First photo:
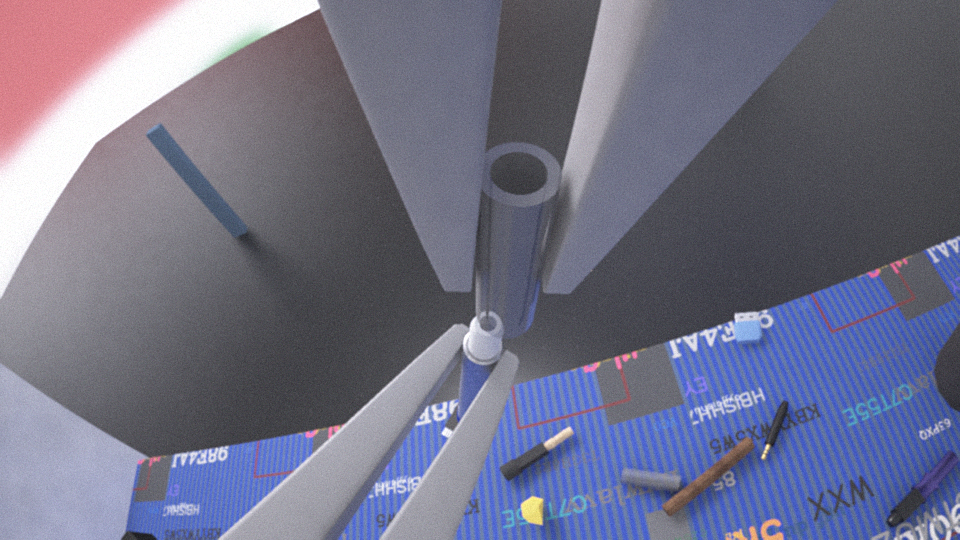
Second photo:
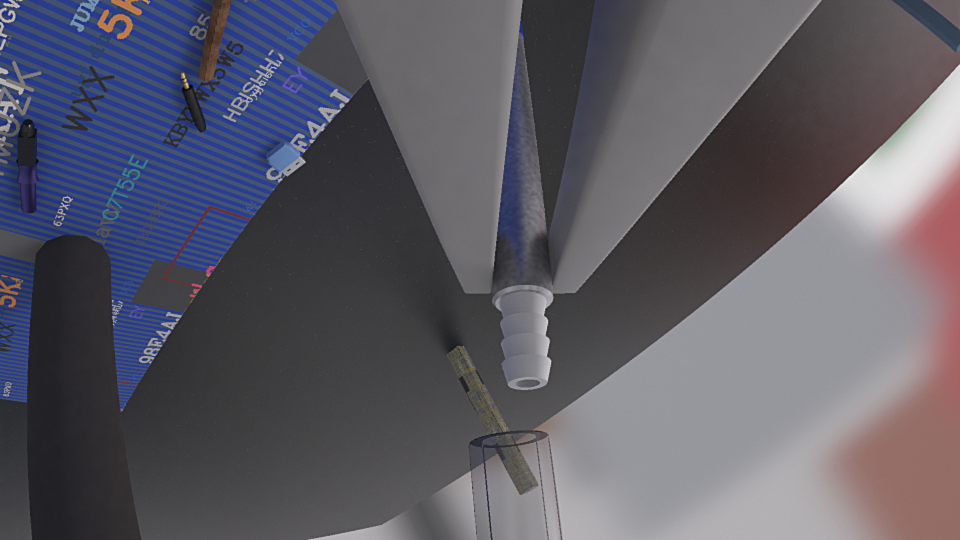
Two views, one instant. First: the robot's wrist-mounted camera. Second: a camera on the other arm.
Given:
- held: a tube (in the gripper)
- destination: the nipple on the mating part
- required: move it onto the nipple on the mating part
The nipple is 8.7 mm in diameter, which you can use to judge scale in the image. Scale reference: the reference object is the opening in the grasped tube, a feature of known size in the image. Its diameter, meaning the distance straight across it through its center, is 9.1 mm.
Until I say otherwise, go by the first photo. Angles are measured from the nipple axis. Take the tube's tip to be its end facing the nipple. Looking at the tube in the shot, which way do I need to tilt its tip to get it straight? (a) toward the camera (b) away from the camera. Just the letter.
b

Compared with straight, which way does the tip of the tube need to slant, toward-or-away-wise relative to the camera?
Away from the camera

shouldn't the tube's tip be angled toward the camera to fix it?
no

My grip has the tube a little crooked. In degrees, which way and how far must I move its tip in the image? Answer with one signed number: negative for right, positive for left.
4°

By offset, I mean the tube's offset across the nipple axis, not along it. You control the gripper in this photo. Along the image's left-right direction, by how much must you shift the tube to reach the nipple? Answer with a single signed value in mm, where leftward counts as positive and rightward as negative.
+3.5 mm
